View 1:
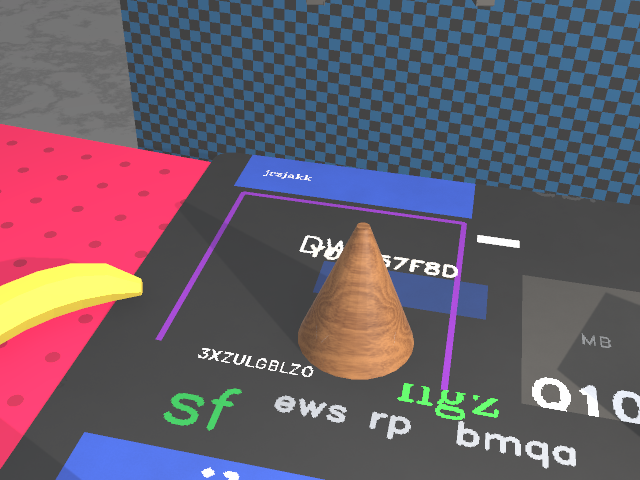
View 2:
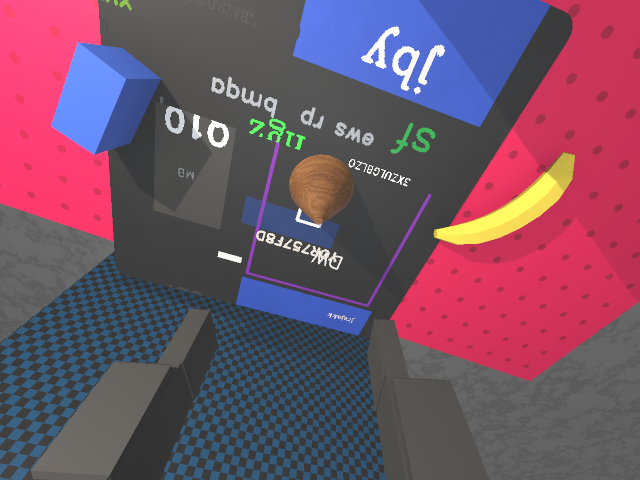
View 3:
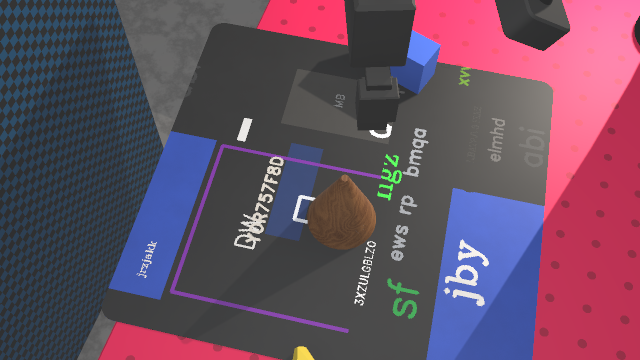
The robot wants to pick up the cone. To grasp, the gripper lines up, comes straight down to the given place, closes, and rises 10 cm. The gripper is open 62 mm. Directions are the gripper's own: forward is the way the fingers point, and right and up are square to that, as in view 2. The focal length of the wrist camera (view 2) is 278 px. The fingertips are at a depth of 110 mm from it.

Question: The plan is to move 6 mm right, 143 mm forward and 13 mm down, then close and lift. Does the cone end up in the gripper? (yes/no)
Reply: yes
